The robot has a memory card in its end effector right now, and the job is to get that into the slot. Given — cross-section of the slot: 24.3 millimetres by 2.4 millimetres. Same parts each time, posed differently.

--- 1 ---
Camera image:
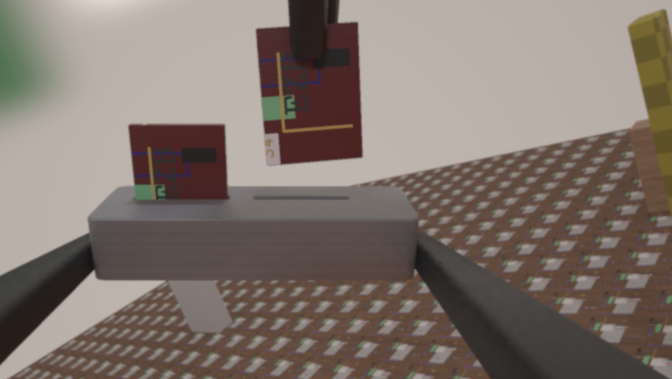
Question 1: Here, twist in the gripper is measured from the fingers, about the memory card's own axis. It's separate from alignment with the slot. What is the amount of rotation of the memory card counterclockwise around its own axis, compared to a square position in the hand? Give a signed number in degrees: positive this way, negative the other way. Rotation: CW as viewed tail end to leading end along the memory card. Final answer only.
+23
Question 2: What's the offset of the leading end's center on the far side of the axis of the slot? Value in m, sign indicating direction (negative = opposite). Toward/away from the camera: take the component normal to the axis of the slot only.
-0.0042
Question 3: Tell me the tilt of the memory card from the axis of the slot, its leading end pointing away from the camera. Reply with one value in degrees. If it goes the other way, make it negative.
-5

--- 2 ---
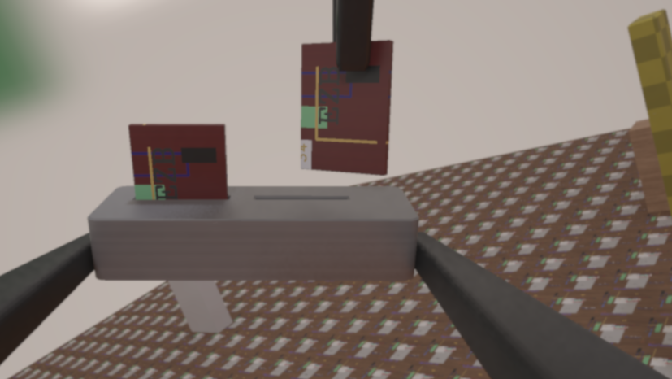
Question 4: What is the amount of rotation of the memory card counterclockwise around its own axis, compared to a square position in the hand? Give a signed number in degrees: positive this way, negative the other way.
-31
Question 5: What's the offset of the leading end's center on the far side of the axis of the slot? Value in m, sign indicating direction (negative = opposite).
+0.0011
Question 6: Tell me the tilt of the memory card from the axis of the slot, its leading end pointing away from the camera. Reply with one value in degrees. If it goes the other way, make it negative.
-7

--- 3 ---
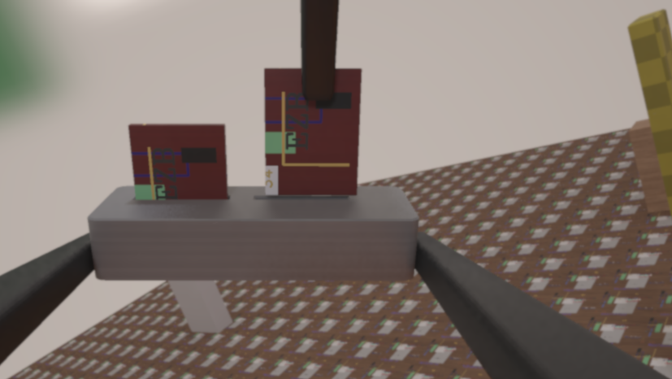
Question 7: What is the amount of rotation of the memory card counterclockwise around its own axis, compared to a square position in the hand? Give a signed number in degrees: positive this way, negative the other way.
0
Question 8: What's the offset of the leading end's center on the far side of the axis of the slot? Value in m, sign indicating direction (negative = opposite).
+0.0007
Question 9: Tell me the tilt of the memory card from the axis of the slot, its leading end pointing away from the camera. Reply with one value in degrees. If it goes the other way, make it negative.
-4

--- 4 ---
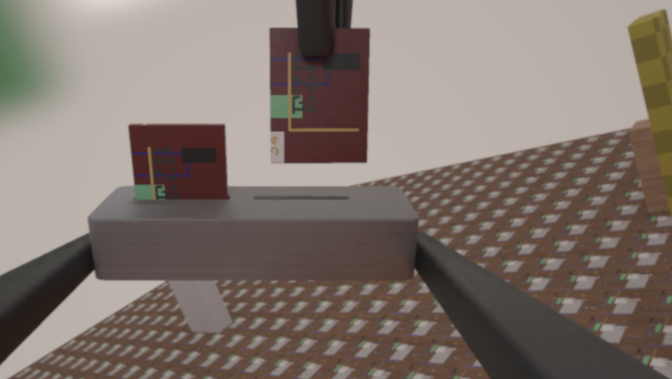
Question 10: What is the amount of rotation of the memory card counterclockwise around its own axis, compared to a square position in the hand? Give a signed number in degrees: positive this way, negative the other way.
+26
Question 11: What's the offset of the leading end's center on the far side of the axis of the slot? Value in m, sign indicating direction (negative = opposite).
-0.0040
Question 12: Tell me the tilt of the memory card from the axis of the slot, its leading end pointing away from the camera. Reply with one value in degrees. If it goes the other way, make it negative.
-10

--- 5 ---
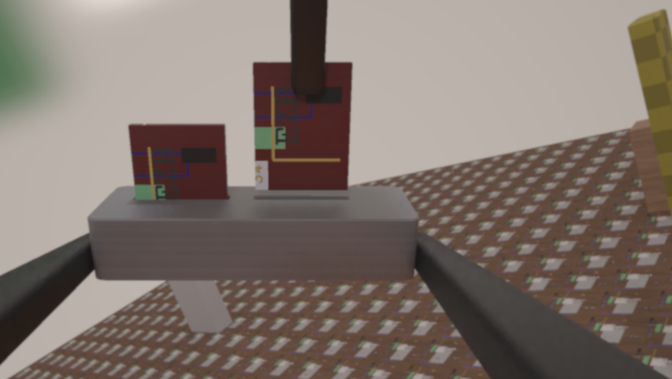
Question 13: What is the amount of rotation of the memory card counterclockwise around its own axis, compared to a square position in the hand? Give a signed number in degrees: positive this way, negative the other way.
0
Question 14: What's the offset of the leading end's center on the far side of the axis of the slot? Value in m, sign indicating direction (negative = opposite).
0.0000
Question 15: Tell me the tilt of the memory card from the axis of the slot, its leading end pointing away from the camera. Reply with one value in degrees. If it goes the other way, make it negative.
0

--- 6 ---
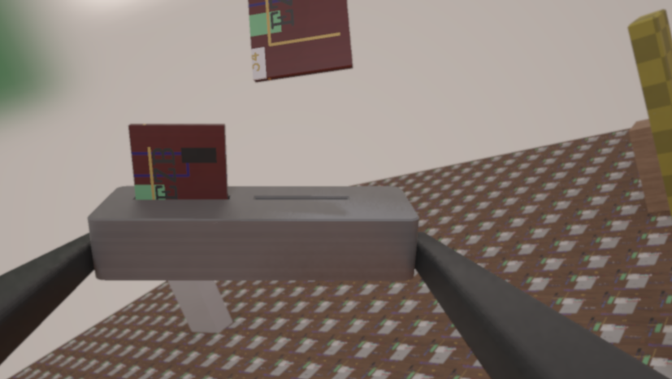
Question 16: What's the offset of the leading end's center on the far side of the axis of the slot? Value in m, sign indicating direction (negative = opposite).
-0.0027
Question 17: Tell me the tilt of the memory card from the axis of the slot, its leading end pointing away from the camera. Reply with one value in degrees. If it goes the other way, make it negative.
-29
